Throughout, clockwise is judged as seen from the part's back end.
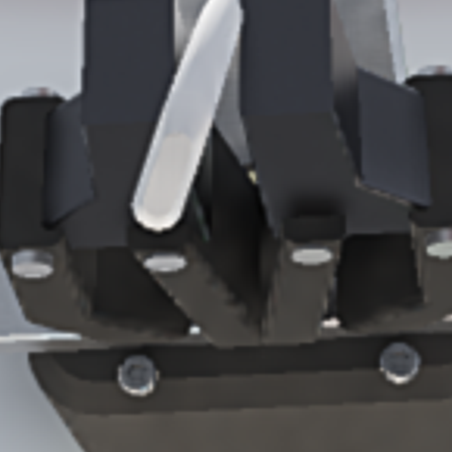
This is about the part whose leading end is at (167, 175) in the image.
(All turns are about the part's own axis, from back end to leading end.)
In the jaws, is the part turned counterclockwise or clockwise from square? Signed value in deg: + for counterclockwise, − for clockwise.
23
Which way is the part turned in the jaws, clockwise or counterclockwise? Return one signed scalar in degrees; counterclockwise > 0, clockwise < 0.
23
